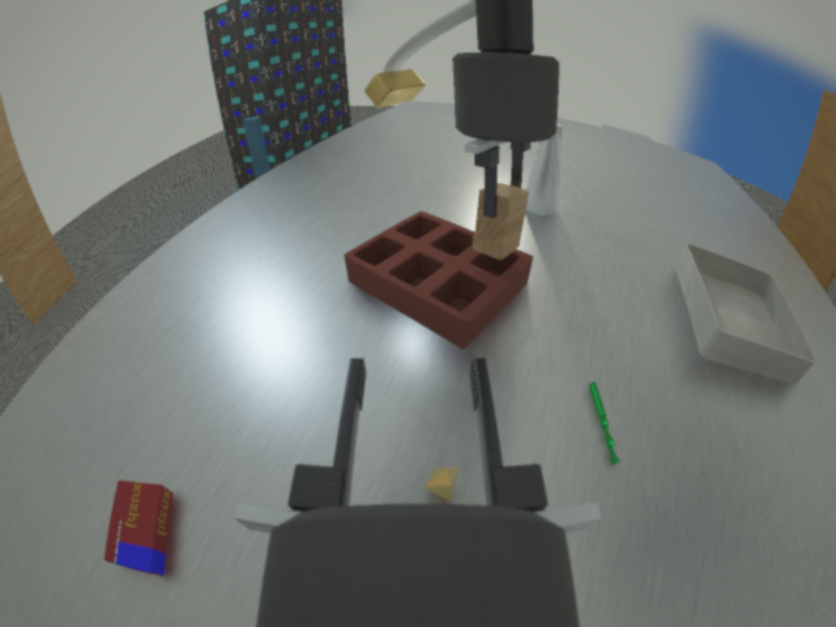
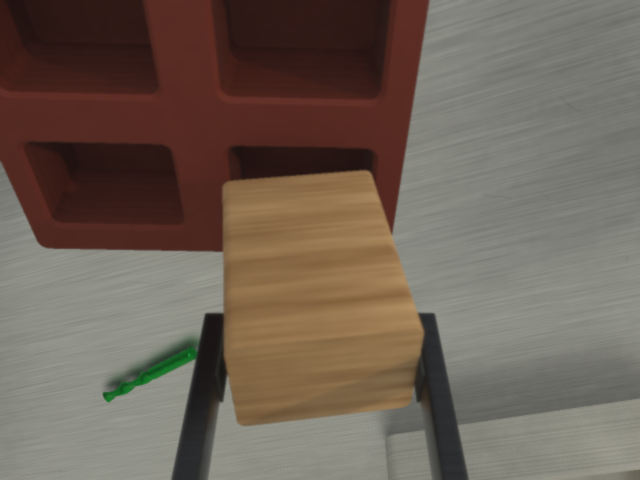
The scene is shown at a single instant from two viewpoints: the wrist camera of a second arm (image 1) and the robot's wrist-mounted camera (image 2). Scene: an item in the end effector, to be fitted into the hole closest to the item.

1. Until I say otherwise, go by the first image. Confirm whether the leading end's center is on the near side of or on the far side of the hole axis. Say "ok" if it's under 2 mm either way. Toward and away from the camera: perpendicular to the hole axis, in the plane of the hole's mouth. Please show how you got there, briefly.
The first image: leading end at (496, 247), hole at (496, 259)
The second image: leading end at (299, 217), hole at (300, 192)
Let g be the gap along the axis, d the offset away from the first image's camera, and s the offset to the right in the first image
s ≈ -1.0 mm
In the first image it looks 10.6 mm out along the axis: 0.83 g + 0.56 d = 10.6
In the second image it looks 0.0 mm across the axis (right is positive): 0.88 d + 0.47 s = 0.0
Solving: g = 12.4 mm, d = 0.5 mm
Answer: ok
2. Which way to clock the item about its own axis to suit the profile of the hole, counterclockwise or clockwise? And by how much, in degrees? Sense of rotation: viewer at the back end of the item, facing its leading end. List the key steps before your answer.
Across its leading end, its midline runs from (482, 242) to (511, 252)
Matched to the hole, that would run from (482, 242) to (510, 252)
So it's rolled about 1° counterclockwise
Answer: 1 degree clockwise
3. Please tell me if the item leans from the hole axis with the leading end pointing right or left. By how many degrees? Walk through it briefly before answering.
Leading end at (496, 247)
50 mm back along its center line: (504, 194)
If it were straight, that would be at (502, 197)
The difference has a component of 1.1 px right
At about 1.19 px/mm, that's 1.1 / 1.19 = 0.9 mm
Its back end leans asin(0.9 / 50) = 1° that way, so its leading end points left
Answer: 1 degree left
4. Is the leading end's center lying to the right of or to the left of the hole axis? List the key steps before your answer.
Leading end at (496, 247), hole at (496, 259)
Gap along the axis ≈ 12.4 mm
Pushed straight in, it lands at (495, 258)
Its miss has a component of 1.1 px left
Scale that way ≈ 1.08 px/mm
Offset = 1.1 / 1.08 = 1.0 mm
Answer: Left
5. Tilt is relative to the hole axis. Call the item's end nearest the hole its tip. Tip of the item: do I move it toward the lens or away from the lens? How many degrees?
Away from the lens, 8°
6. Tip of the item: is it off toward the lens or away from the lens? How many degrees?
Toward the lens, 8°
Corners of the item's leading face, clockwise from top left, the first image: (471, 249), (492, 236), (520, 246), (500, 260)
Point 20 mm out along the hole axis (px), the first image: (498, 240)
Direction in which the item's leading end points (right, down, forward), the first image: [-0.04, 0.81, 0.59]
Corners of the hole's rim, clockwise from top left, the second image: (225, 148), (374, 151), (365, 231), (234, 228)
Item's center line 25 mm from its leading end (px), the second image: (309, 281)
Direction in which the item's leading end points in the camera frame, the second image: [-0.13, -0.67, 0.73]
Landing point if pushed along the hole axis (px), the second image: (300, 189)
